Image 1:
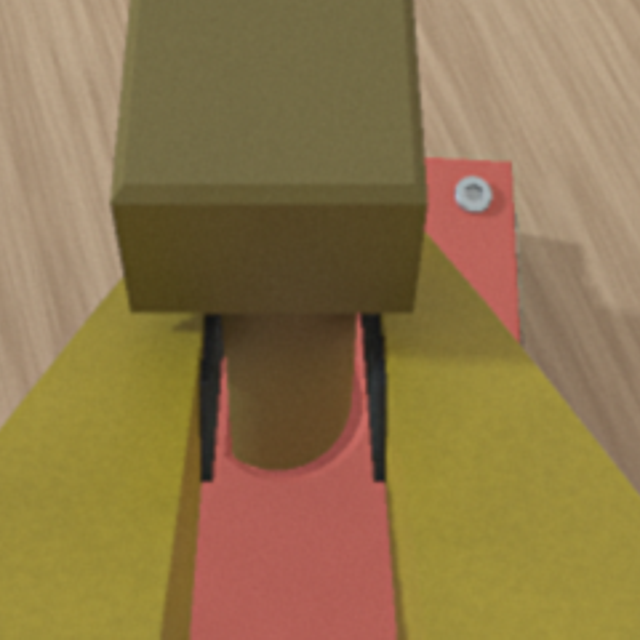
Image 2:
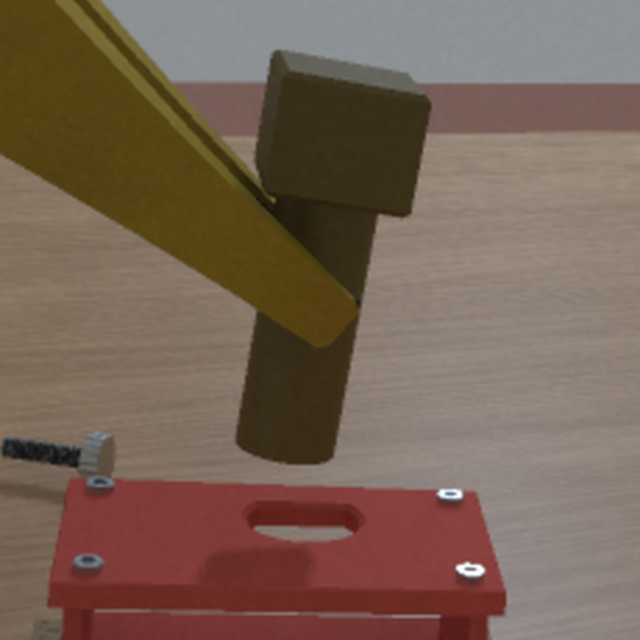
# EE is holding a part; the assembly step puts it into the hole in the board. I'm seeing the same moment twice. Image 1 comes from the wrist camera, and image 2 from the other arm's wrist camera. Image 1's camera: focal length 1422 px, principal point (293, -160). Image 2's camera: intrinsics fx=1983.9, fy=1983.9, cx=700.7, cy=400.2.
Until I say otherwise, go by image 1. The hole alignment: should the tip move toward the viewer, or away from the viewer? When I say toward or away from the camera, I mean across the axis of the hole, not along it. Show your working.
Image 1: tip at (277, 393), hole at (286, 390)
Image 2: tip at (284, 447), hole at (304, 517)
Let g be the gap along the axis, d the offset away from image 1's camera, and s the offset to the right in image 1
s ≈ -1.0 mm
In image 1 it looks -0.4 mm out along the axis: 0.28 g + 0.96 d + 0.01 s = -0.4
In image 2 it looks 11.7 mm out along the axis: 0.92 g + 0.01 d - 0.39 s = 11.7
Solving: g = 12.3 mm, d = -4.0 mm
Final answer: Away

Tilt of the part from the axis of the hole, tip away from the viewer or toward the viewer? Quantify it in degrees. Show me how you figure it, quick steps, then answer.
If it were straight, the part would be seen about 16° from end-on
It's seen about 22° from end-on
Its rear end leans 22 - 16 = 6° away from the viewer, so its tip points toward the viewer
Final answer: Toward, 6°

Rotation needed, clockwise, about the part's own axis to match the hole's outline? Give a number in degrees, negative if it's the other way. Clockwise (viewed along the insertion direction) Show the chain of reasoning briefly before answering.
Across its tip, its midline runs from (218, 393) to (336, 393)
Matched to the hole, that would run from (218, 390) to (336, 396)
So it's rolled about 3° anticlockwise
Final answer: 3

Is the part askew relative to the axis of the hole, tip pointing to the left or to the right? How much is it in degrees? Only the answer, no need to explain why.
Right, 2°
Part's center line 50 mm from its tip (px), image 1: (272, 161)
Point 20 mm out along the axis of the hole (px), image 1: (290, 336)
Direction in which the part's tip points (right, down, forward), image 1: [0.00, 0.69, 0.73]
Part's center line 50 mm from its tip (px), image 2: (335, 162)
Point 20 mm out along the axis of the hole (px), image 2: (311, 408)
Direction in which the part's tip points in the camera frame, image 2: [-0.22, 0.94, 0.26]
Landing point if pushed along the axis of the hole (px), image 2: (280, 514)
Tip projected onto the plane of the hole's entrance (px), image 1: (275, 424)

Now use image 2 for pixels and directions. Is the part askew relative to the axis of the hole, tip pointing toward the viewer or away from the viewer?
Toward

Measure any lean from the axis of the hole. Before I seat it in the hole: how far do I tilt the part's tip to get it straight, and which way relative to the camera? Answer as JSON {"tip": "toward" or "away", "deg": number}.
{"tip": "away", "deg": 2}

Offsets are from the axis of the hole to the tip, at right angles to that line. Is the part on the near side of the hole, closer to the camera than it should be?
No

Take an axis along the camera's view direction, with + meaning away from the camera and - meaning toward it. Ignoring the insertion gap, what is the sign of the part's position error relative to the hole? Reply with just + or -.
+
